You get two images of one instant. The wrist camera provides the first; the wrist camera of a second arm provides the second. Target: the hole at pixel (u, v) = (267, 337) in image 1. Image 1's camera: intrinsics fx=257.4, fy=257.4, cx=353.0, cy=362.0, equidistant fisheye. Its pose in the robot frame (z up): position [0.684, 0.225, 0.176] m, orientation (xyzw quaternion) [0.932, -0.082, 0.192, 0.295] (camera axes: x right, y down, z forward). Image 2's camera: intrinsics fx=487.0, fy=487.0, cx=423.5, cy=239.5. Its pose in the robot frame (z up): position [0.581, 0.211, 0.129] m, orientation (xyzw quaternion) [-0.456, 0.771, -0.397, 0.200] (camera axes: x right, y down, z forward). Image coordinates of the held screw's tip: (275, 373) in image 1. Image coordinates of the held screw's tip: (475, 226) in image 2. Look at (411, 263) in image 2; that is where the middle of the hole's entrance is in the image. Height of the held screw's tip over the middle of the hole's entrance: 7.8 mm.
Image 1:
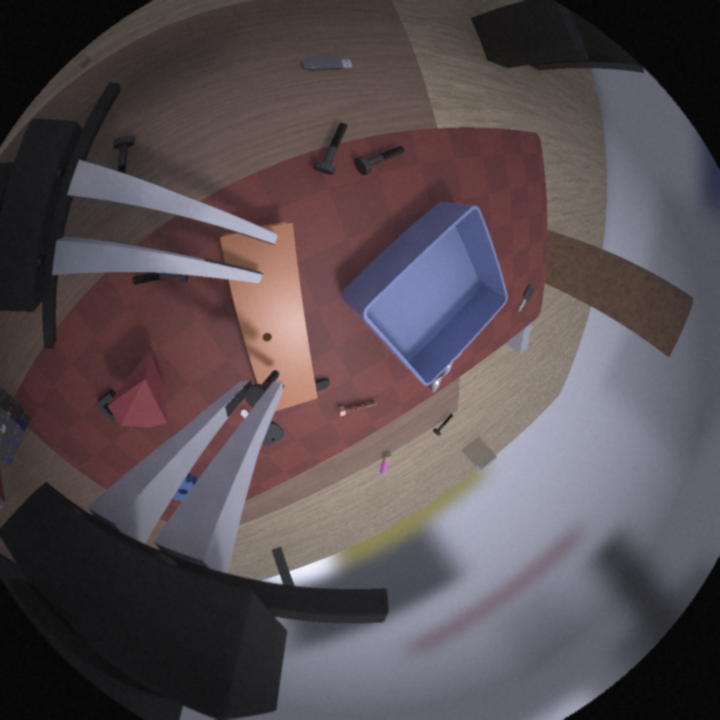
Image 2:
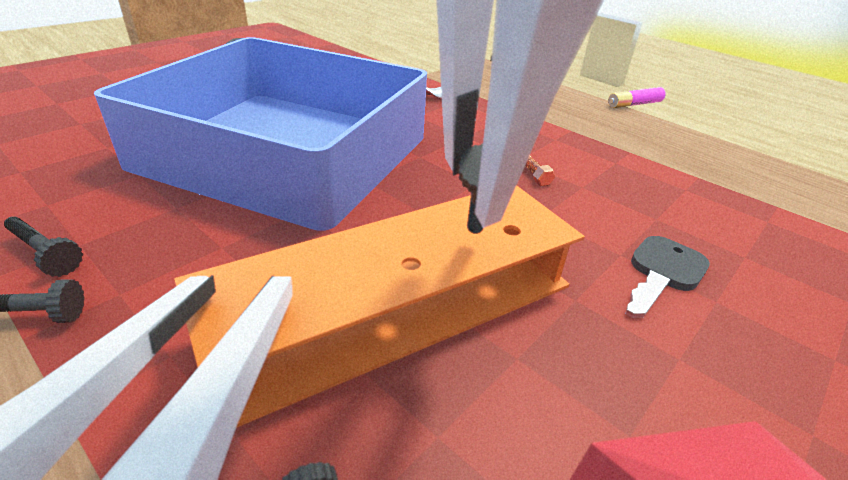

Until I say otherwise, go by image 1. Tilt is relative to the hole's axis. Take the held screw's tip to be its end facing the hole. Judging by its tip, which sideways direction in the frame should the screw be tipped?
Left
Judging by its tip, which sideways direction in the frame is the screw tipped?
Right
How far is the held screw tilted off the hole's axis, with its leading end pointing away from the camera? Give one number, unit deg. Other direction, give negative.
19
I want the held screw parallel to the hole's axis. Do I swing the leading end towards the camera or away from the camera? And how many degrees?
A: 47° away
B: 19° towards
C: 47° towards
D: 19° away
B
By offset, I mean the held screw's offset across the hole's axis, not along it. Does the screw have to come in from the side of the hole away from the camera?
Yes
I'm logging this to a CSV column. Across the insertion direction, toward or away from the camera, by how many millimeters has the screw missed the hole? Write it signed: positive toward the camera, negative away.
-24
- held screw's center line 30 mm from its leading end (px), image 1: (261, 392)
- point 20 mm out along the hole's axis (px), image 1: (271, 352)
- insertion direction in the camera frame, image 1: [-0.41, -0.52, 0.75]
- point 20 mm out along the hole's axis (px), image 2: (413, 213)
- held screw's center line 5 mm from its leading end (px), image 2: (476, 219)
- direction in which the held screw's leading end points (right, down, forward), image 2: [0.02, 0.41, 0.91]
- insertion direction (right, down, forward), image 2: [-0.05, 0.79, 0.61]
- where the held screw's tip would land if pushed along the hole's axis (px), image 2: (472, 244)
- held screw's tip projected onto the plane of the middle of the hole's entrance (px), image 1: (273, 367)
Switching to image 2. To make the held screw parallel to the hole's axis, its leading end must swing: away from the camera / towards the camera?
towards
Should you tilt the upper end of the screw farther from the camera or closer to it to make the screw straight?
farther
